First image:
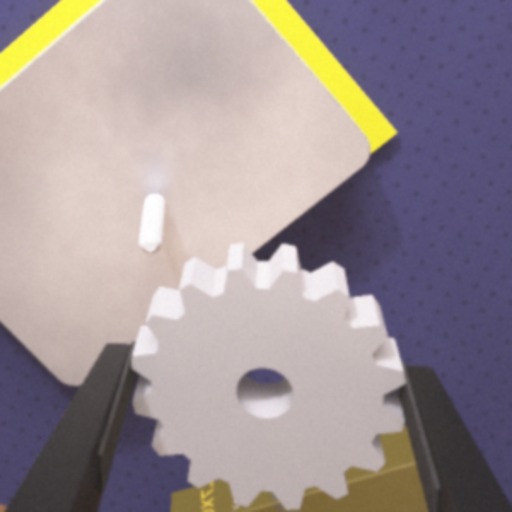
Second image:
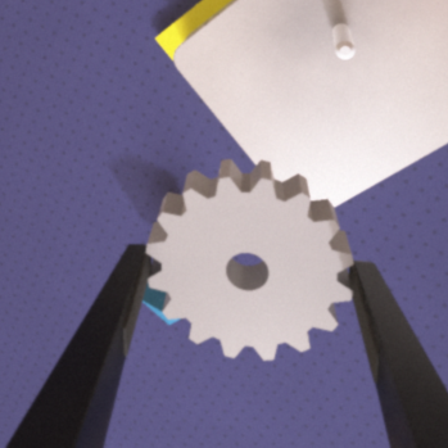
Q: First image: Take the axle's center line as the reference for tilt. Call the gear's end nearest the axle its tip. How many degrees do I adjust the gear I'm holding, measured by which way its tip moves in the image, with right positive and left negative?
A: -7.2°

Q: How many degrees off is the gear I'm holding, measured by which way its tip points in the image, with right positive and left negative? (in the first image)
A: 7.2°

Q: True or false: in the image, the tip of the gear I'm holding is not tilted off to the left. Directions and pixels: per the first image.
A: True

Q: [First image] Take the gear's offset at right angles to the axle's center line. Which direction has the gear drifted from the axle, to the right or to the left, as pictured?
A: It has drifted to the right.

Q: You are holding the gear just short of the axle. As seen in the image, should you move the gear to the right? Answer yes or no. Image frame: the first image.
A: No

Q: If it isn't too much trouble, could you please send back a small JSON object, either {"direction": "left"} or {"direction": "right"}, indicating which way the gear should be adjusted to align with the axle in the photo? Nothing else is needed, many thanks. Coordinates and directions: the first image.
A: {"direction": "left"}

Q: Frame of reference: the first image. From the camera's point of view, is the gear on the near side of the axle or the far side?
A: The near side.

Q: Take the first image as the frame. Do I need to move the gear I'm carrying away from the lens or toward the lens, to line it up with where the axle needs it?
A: I need to move it away from the lens.
